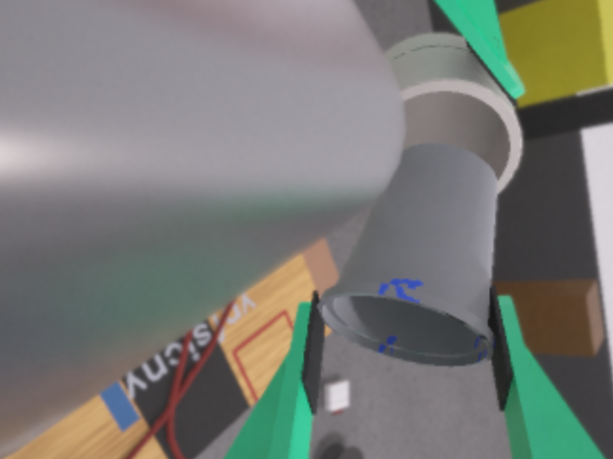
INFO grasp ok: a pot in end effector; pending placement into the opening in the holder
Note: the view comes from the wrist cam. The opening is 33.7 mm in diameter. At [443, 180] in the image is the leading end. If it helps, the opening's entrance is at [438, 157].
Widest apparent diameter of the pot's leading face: 108 px
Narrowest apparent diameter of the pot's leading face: 65 px
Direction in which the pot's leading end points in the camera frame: [0.26, -0.86, 0.43]
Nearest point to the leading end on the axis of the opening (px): [442, 191]
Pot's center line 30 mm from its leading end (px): [410, 304]

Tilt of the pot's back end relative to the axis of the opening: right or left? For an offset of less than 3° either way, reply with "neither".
Left

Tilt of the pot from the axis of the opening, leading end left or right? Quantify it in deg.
Right, 18°
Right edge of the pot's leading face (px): [497, 185]
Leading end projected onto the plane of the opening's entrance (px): [439, 146]

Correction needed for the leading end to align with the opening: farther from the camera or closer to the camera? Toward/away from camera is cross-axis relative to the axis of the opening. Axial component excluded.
Farther

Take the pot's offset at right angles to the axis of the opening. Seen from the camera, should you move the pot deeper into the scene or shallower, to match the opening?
Deeper
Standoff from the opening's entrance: 12.7 mm

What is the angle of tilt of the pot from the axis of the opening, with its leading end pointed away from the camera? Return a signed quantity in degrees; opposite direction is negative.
-13
